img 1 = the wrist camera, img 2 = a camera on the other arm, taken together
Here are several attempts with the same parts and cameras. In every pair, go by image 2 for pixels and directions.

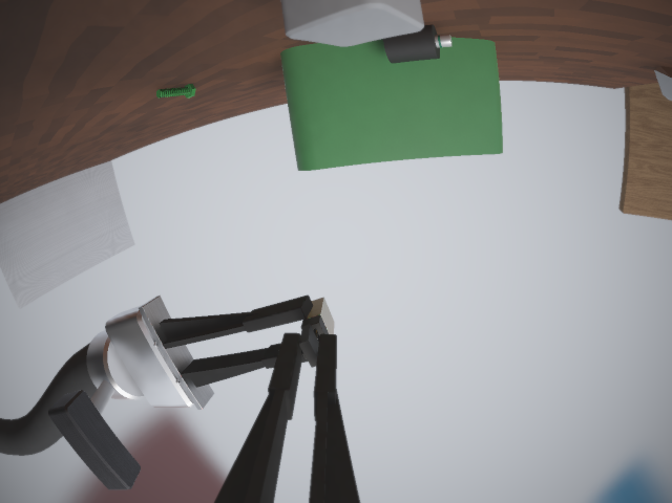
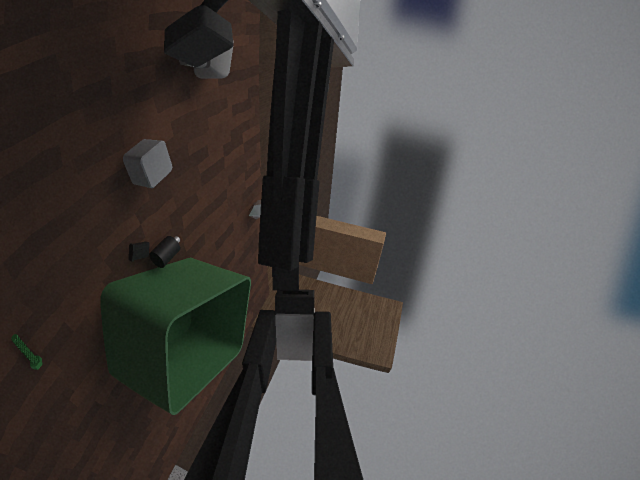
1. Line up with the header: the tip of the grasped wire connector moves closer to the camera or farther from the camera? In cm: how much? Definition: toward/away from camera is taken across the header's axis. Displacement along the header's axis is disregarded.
0.07 cm farther
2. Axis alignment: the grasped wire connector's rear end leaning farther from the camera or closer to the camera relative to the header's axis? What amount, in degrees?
5° farther
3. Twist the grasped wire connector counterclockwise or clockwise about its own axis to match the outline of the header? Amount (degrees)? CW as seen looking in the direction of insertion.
3° clockwise

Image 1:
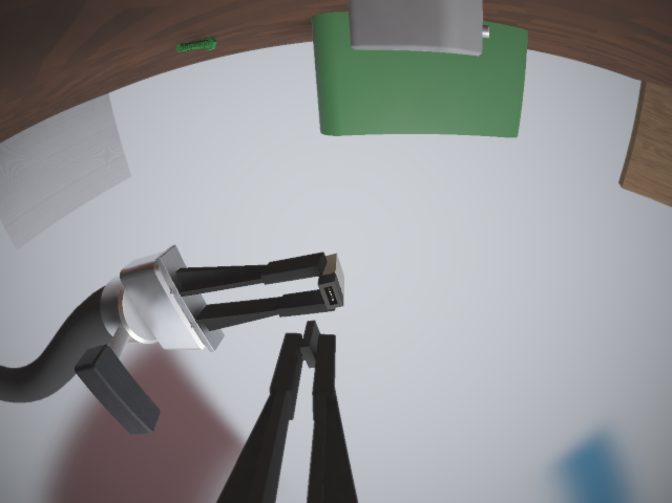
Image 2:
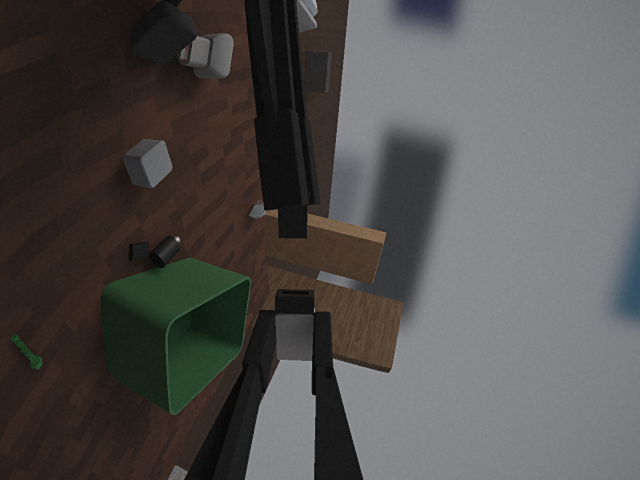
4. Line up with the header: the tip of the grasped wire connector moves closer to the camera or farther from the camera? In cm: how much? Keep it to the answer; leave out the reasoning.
0.73 cm farther
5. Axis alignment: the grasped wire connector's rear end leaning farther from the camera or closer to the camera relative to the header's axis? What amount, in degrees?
3° closer
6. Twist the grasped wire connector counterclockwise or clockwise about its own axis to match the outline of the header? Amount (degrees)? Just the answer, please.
1° counterclockwise

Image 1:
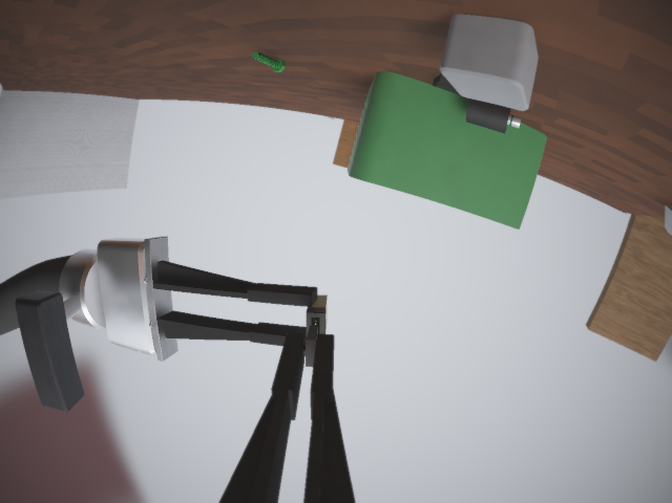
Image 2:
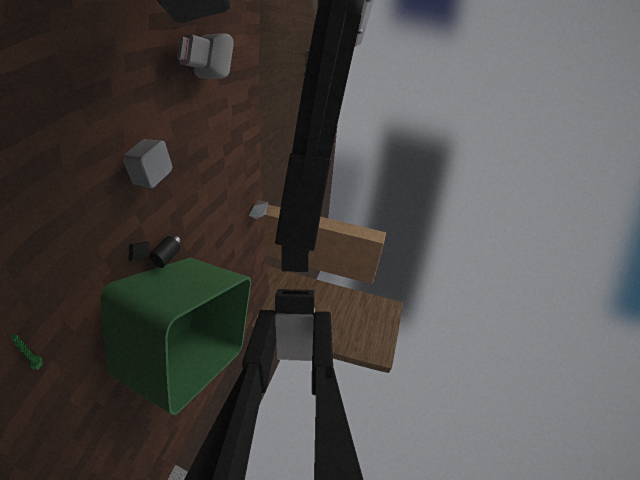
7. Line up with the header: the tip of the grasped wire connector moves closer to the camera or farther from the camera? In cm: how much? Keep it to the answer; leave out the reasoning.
0.00 cm
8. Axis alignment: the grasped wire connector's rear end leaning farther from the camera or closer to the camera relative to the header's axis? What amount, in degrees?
0°
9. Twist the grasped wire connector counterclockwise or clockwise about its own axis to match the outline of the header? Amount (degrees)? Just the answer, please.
0°

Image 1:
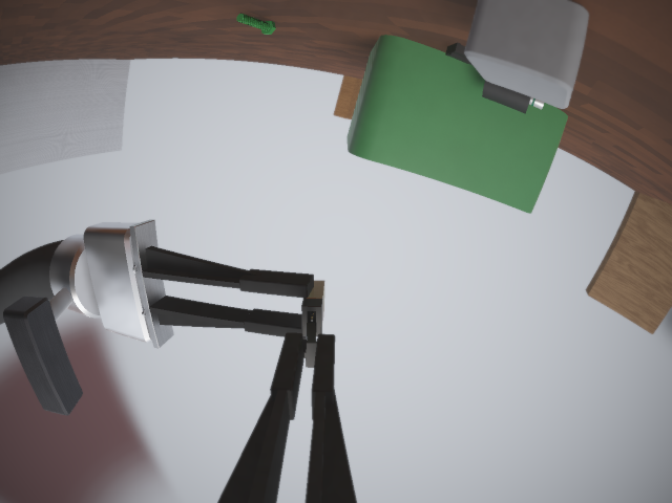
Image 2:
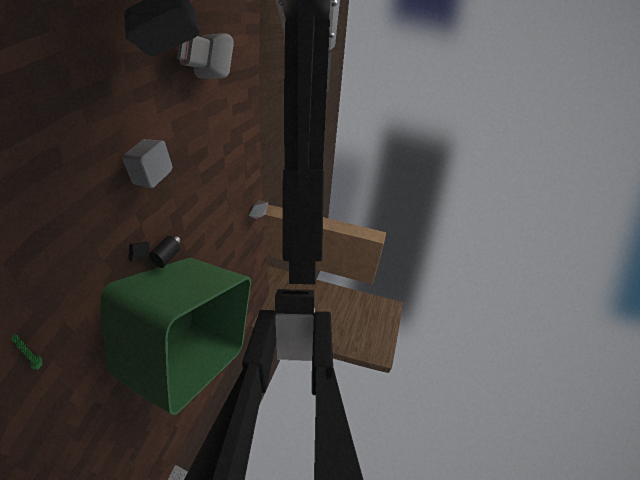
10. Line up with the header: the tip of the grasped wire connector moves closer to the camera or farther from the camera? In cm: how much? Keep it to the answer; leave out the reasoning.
0.08 cm farther
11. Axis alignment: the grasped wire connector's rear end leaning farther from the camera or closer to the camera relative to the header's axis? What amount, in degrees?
6° farther
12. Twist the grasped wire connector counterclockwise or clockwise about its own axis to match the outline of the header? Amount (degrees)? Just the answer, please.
4° counterclockwise
